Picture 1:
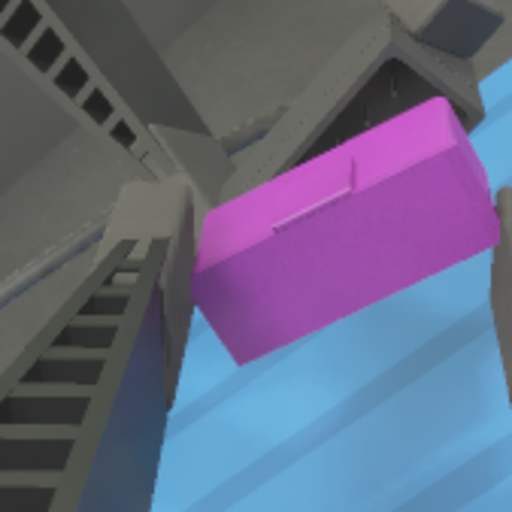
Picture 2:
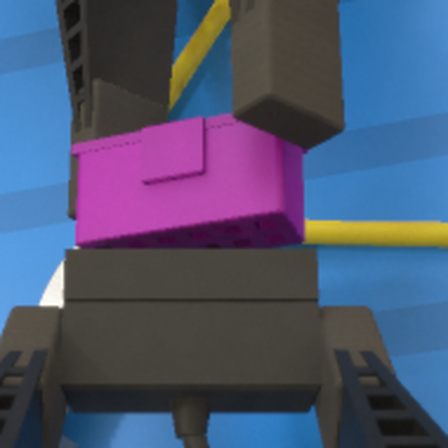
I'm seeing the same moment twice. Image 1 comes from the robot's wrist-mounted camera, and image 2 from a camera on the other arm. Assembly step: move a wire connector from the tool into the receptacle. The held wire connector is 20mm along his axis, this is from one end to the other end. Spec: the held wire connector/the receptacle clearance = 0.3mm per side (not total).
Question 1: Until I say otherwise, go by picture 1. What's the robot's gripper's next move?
Twist the wire connector 22° counterclockwise, as seen from its tail end. Then guide it straight in.
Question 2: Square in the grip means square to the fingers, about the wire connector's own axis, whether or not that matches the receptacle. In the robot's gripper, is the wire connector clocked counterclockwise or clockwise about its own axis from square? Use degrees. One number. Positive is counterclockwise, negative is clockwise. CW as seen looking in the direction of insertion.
29
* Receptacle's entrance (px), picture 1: (343, 184)
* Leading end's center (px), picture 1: (344, 196)
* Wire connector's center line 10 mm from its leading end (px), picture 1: (343, 227)
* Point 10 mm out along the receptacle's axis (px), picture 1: (343, 213)
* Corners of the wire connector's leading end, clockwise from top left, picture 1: (201, 215), (443, 92), (489, 176), (252, 292)
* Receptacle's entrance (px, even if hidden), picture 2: (190, 268)
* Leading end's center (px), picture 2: (189, 244)
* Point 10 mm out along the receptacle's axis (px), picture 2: (190, 216)
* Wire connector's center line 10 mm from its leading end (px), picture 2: (189, 192)
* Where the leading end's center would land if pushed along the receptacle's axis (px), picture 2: (189, 268)
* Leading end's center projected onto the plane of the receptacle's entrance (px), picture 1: (344, 183)
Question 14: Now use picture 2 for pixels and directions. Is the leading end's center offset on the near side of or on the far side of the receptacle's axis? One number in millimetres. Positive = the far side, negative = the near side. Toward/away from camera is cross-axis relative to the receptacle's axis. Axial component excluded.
-0.1
